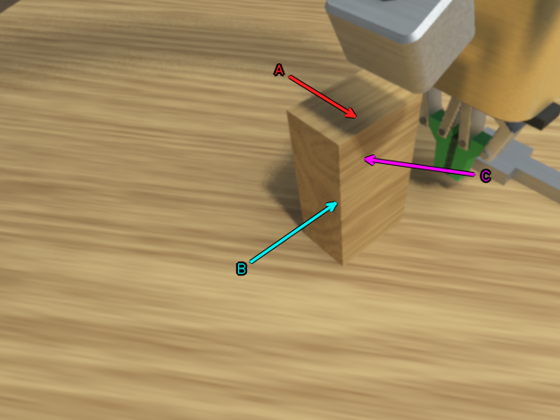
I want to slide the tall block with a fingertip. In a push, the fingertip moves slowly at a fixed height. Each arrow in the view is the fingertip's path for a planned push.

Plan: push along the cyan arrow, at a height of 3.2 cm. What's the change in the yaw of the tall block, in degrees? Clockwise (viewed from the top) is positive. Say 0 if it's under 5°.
0
